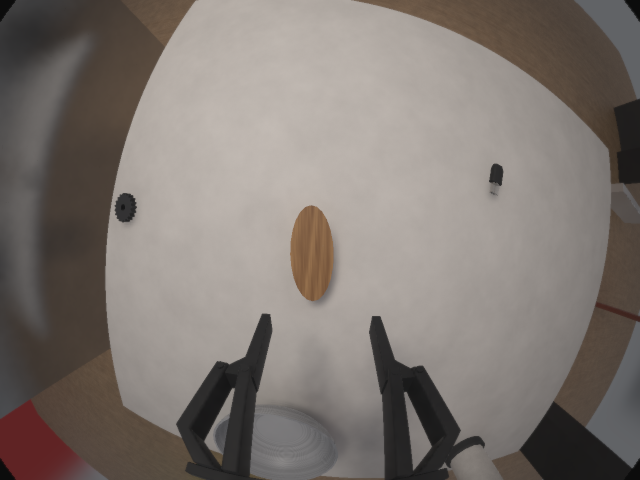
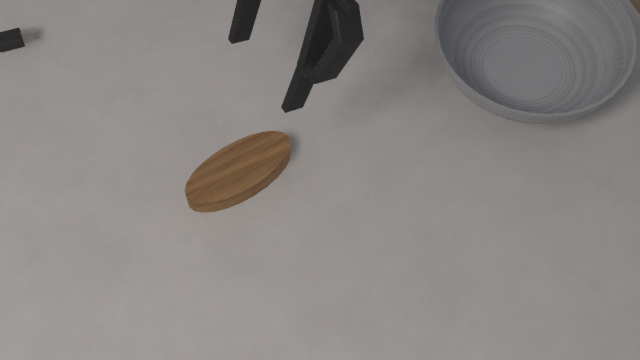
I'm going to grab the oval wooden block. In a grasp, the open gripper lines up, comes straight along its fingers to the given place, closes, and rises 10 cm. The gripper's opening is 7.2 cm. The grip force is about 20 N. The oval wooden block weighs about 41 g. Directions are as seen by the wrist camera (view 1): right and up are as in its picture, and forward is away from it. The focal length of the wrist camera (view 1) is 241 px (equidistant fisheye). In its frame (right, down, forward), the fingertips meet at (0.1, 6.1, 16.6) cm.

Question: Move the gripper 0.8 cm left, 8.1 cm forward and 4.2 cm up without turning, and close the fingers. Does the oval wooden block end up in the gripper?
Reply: No.

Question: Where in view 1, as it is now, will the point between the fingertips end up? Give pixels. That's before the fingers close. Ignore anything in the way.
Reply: (312, 258)

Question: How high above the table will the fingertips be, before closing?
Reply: 2.6 cm

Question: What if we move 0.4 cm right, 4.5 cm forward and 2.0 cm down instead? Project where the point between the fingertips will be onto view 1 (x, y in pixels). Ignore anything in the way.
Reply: (325, 328)

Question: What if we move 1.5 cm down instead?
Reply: (320, 343)

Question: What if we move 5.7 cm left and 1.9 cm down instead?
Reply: (246, 344)

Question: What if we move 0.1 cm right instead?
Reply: (322, 324)
